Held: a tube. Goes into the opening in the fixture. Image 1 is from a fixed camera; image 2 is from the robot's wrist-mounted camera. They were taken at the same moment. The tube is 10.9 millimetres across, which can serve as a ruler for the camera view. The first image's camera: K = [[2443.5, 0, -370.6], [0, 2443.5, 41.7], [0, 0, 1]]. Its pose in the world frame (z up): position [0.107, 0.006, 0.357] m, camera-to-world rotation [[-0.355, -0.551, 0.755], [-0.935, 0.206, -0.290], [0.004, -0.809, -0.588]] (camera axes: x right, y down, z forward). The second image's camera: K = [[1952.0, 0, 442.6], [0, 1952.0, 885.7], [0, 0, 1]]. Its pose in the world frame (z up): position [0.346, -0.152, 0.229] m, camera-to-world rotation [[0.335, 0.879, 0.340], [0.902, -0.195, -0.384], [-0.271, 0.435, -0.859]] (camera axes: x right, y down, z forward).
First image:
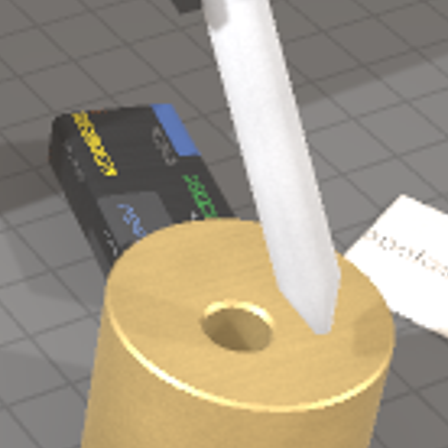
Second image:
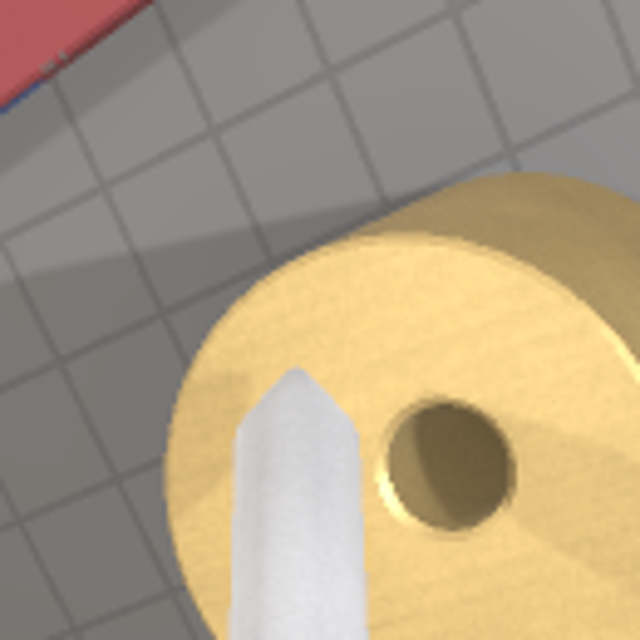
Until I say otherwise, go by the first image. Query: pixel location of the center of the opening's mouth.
(238, 326)
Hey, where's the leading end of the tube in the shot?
(322, 331)
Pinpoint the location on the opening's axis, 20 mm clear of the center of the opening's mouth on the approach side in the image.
(255, 242)
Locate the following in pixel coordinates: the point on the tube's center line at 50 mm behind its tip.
(252, 69)
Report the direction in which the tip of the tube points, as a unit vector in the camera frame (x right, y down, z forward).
[0.30, 0.93, 0.21]
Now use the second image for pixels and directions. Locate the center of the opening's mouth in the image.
(445, 470)
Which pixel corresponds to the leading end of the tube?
(296, 380)
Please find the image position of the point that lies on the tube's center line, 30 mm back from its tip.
(298, 600)
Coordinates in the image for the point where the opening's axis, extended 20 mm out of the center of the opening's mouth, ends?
(382, 530)
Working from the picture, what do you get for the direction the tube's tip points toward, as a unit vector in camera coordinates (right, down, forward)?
[-0.05, -0.76, 0.65]
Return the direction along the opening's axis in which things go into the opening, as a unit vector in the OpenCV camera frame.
[0.27, -0.44, 0.86]
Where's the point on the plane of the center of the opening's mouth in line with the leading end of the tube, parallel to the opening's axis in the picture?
(322, 364)
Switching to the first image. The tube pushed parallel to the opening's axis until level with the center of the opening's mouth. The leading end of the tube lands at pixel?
(316, 361)
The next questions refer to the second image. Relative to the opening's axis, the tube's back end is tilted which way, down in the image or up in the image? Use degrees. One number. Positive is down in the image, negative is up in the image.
22
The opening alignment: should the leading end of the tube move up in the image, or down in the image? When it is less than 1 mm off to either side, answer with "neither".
down
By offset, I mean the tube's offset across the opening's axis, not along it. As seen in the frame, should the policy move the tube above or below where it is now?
Below
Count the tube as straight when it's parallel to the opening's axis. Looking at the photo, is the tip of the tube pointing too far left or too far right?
It's pointing too far left.
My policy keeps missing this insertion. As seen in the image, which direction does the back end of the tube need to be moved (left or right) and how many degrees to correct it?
Left, 18 degrees
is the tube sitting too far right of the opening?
no
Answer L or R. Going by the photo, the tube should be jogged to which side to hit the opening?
R
